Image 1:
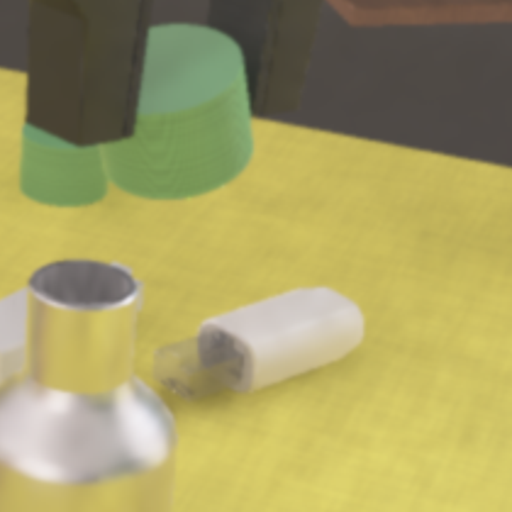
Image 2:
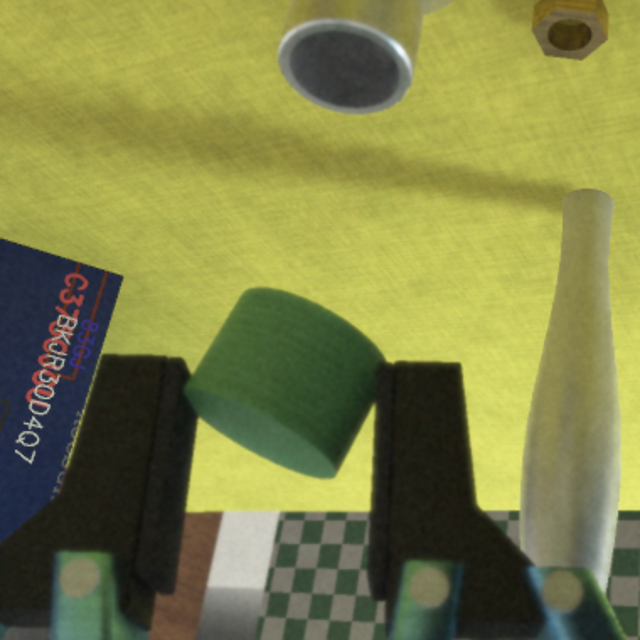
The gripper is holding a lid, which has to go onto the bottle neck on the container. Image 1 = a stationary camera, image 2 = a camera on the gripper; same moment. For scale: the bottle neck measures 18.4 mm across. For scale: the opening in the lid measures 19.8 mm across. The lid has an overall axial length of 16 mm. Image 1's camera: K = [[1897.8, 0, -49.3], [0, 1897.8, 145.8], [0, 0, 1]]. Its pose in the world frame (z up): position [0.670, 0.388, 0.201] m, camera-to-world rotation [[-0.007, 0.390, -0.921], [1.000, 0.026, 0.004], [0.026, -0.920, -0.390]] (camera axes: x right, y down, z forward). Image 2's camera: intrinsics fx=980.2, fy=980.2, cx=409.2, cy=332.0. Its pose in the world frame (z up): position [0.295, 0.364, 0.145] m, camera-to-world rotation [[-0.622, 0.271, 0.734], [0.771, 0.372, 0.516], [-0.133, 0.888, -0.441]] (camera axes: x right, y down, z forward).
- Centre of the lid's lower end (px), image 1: (177, 154)
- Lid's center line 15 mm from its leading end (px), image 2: (262, 428)
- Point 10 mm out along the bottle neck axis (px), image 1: (86, 228)
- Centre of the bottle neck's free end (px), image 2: (344, 71)
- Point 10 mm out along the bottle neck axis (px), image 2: (332, 130)
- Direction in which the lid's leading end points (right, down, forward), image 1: [0.20, 0.80, 0.57]
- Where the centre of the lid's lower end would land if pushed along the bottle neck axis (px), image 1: (164, 329)
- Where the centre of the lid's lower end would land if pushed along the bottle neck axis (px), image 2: (350, 158)
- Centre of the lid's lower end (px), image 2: (315, 335)
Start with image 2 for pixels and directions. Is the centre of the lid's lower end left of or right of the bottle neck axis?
Right
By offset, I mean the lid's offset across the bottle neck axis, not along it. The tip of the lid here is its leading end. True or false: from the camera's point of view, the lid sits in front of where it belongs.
False
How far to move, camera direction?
19 mm toward the camera.
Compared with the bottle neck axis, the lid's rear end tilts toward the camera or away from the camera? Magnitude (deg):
Away, 5 degrees
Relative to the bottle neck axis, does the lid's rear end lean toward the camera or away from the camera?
Away
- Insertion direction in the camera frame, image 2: [0.13, -0.89, 0.44]
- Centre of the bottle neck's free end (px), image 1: (83, 283)
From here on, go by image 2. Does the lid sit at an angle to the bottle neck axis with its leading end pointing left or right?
Right
